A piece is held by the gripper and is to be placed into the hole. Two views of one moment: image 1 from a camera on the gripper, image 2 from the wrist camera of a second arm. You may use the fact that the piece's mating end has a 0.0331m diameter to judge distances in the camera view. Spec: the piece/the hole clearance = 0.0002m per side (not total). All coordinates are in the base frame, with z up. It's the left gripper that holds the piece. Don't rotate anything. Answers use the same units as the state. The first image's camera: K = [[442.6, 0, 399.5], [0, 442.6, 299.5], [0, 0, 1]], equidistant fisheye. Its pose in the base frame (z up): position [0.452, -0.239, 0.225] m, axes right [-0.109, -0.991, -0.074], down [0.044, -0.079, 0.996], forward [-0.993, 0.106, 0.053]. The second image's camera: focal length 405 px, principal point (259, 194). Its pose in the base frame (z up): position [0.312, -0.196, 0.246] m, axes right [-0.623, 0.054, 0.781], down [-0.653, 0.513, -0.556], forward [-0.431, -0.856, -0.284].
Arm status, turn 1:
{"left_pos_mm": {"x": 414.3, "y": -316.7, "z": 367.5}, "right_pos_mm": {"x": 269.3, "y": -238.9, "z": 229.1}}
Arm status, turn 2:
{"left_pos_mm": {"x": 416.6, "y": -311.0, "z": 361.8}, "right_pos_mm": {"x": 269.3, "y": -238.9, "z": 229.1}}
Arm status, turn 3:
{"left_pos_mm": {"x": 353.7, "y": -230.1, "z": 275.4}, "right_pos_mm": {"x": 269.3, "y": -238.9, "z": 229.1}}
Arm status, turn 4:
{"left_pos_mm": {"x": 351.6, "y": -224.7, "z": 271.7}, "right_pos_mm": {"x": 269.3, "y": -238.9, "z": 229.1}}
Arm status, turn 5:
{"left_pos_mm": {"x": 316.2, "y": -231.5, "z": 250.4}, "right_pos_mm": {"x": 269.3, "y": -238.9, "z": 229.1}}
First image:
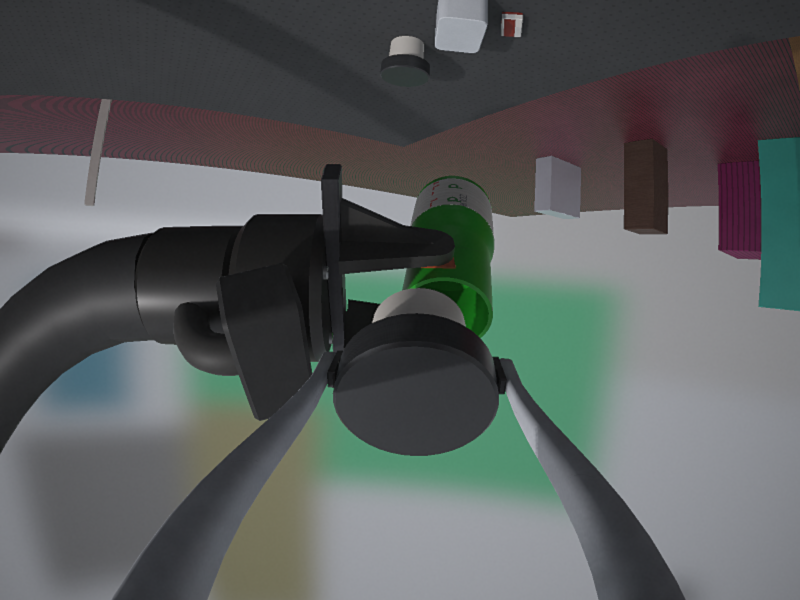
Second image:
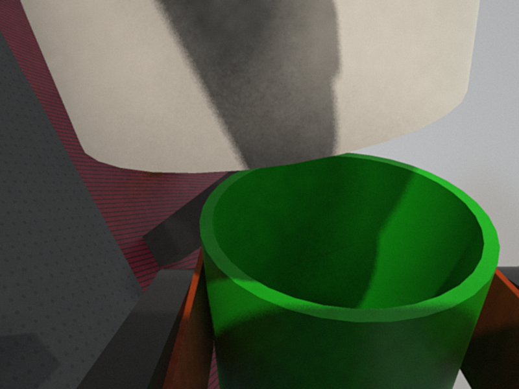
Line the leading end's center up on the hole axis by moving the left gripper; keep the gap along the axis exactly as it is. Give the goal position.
{"x": 310.1, "y": -240.2, "z": 258.4}
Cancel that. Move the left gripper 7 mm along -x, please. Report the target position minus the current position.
{"x": -7.0, "y": 0.0, "z": 0.0}
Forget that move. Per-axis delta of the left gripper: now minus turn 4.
{"x": -35.4, "y": -6.8, "z": -21.3}
